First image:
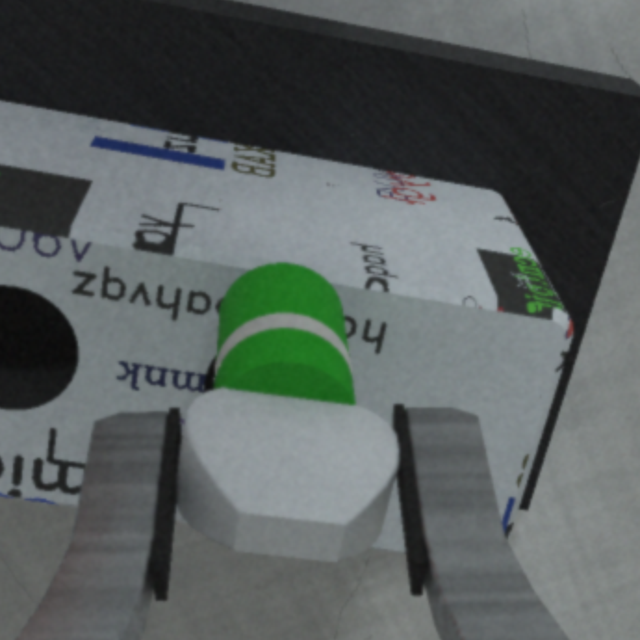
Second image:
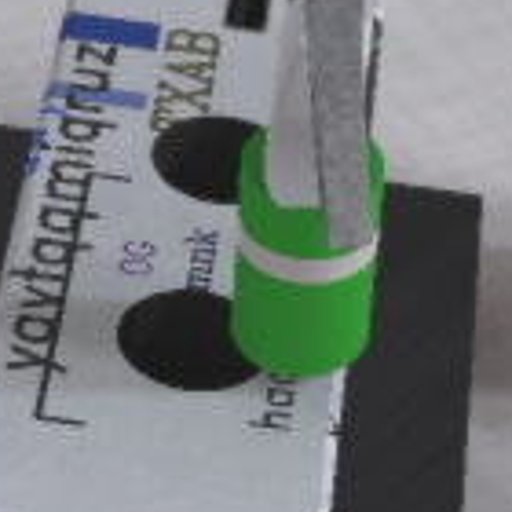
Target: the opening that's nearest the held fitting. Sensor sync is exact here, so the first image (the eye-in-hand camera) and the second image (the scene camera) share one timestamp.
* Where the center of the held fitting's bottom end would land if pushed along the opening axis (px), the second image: (296,350)
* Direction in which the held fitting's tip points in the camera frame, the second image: [-0.04, 0.76, 0.65]
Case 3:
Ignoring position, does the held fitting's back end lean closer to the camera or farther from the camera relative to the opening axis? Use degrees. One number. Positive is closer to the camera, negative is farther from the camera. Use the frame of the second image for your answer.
1.5
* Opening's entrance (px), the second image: (193,339)
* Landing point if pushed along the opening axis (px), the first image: (281,308)
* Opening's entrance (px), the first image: (271,390)
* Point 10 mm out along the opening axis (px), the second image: (203,269)
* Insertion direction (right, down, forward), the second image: [-0.10, 0.77, 0.63]
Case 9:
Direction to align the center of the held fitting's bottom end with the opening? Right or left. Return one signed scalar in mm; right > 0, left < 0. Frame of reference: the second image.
-11.2
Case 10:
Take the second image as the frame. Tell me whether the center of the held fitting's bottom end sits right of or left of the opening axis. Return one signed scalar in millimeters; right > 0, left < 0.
11.2
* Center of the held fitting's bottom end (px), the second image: (299,333)
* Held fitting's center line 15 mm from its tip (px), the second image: (307,227)
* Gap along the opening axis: 2.4 mm
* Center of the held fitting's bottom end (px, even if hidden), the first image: (281,316)
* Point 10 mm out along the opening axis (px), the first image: (270,429)
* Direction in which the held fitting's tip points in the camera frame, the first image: [-0.05, -0.49, 0.87]
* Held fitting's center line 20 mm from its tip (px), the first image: (284,404)
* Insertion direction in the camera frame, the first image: [-0.04, -0.44, 0.90]
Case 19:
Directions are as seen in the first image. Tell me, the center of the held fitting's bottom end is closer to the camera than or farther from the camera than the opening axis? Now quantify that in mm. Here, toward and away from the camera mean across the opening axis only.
11.2 mm closer
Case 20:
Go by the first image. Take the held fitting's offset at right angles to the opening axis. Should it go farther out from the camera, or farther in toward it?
Farther out from the camera, 11.2 mm.
